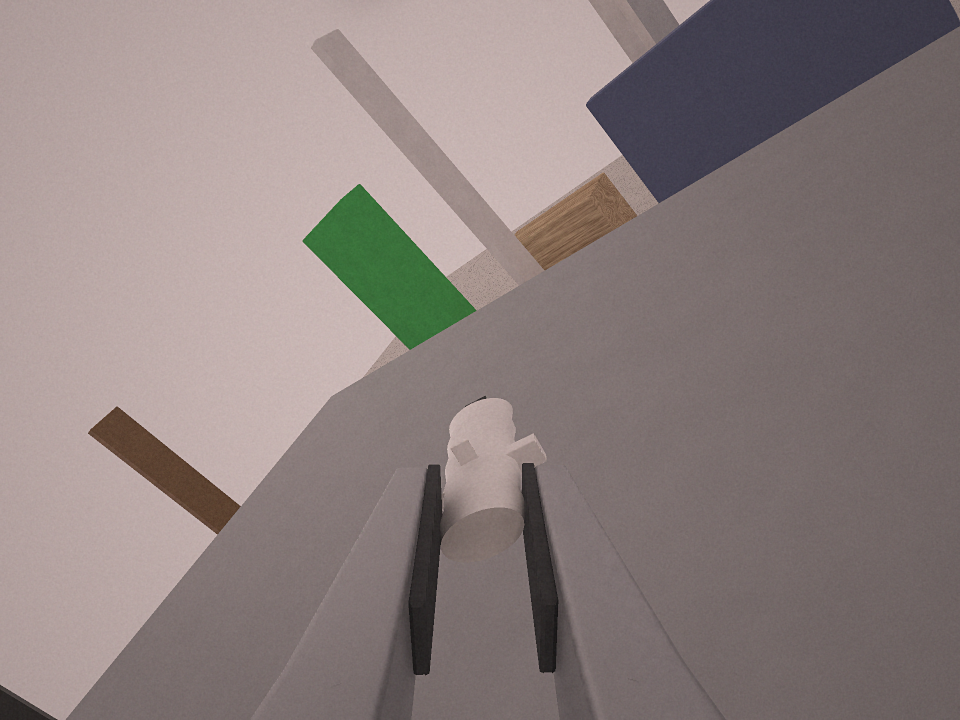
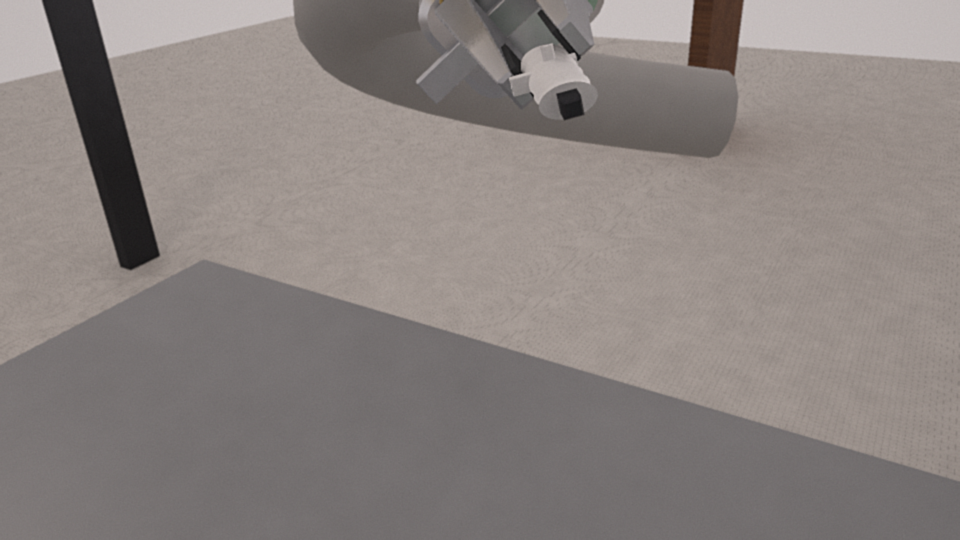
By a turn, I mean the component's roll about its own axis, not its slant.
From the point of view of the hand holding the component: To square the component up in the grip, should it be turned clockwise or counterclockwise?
clockwise

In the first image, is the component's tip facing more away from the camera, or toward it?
away

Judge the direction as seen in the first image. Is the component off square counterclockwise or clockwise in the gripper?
counterclockwise

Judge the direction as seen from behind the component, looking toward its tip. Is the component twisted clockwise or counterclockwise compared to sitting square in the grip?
counterclockwise

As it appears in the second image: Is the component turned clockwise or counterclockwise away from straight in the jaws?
clockwise
